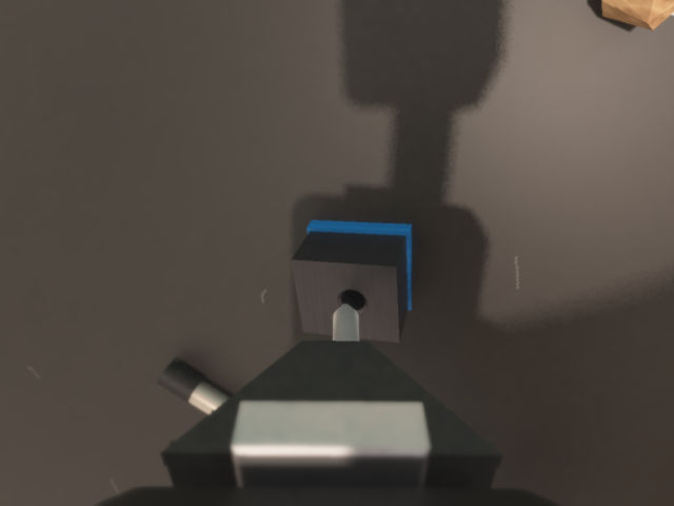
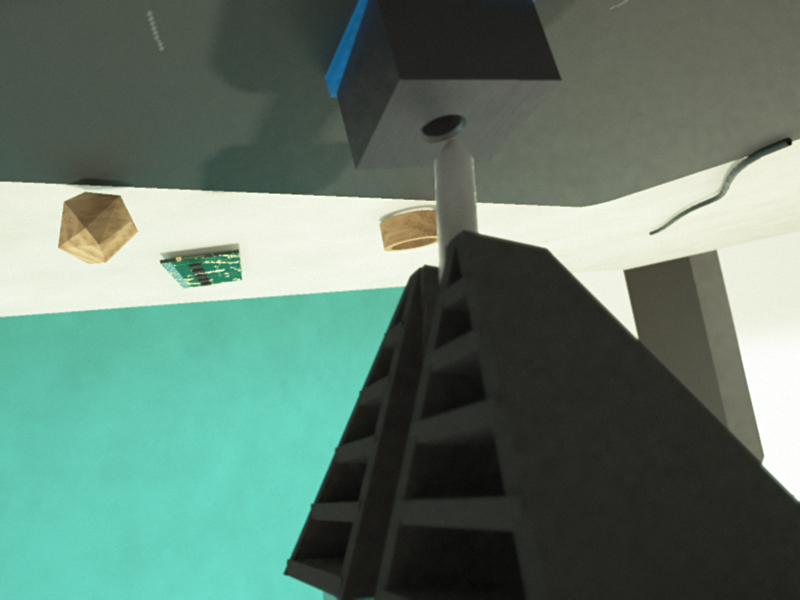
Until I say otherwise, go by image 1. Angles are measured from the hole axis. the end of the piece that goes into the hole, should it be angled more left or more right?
right
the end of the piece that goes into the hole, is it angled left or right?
left
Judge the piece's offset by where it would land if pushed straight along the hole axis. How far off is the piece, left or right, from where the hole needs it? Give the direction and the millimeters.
1 mm left
